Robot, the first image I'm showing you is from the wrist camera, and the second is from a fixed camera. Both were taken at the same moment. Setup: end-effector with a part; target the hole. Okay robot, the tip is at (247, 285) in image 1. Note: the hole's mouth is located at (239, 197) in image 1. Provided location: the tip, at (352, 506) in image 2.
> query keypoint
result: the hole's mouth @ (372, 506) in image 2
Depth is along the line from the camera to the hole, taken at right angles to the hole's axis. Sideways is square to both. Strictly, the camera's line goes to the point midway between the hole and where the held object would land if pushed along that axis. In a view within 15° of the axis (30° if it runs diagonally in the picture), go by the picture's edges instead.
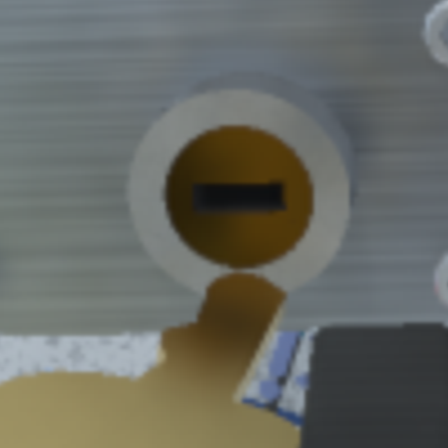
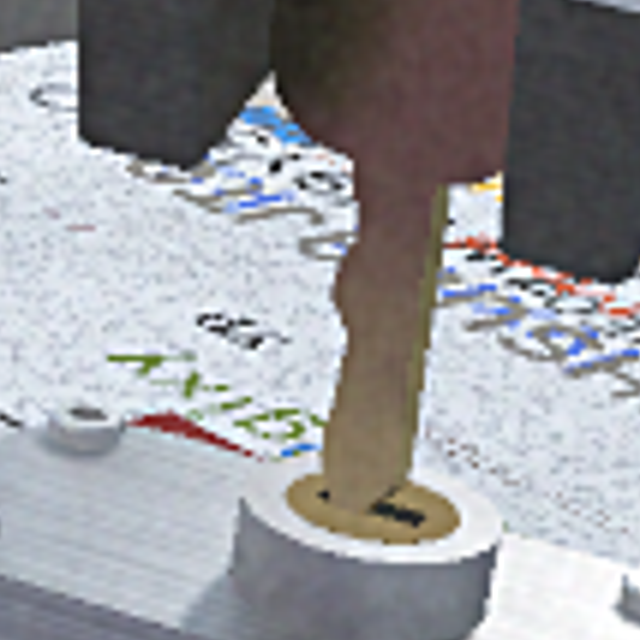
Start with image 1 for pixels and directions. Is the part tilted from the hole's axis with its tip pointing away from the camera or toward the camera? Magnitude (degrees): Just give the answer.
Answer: 1° away
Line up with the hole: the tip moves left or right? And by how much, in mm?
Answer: 4.1 mm left
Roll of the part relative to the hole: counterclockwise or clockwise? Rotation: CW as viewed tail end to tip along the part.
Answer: Clockwise
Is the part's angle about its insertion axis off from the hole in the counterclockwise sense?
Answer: No.
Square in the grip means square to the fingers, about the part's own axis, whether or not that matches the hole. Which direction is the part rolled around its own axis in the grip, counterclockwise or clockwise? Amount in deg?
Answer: 13° clockwise
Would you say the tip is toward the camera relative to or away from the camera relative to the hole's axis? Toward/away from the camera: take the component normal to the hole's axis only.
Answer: Away
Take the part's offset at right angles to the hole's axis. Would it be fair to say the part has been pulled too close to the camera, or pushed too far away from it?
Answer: pushed
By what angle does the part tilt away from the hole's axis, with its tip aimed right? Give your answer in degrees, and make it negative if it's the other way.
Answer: 4
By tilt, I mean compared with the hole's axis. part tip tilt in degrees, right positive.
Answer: 4
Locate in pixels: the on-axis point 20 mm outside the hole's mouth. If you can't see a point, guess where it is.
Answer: (201, 274)
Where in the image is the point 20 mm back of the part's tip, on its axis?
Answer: (197, 368)
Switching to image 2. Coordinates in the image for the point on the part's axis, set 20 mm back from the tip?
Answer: (386, 264)
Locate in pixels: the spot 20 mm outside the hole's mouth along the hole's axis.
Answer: (415, 274)
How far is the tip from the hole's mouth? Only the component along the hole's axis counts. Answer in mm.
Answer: 2.9 mm
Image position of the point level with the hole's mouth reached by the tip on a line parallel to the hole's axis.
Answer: (346, 540)
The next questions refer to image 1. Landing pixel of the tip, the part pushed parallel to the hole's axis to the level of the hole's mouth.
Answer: (252, 273)
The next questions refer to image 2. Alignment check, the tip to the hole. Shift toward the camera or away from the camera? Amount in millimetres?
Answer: 7.5 mm away
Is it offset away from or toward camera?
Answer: Toward
